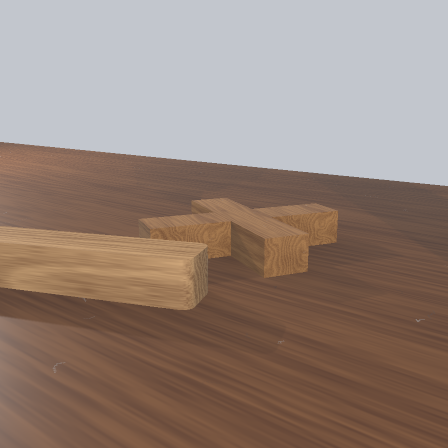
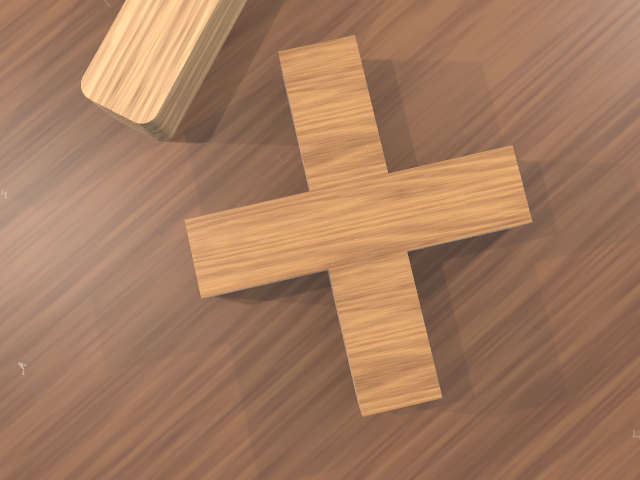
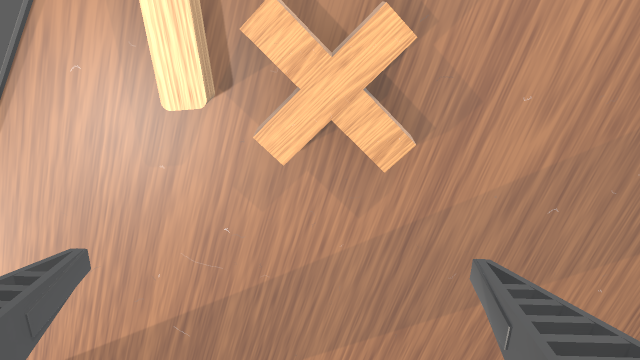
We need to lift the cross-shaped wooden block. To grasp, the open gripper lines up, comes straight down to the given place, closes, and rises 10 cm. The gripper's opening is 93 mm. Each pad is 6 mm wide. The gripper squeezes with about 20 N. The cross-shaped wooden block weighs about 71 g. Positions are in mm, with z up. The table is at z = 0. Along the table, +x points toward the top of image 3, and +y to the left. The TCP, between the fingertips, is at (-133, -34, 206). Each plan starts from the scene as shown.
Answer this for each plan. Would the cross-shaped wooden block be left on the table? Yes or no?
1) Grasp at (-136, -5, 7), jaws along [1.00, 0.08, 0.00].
Yes
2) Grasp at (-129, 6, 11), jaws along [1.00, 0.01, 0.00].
Yes
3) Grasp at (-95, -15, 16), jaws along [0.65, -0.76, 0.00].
No
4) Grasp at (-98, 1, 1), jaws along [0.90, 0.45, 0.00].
Yes
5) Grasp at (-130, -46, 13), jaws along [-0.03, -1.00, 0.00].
No
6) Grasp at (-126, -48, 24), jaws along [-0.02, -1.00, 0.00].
Yes
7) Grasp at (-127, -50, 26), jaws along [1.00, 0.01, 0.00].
Yes
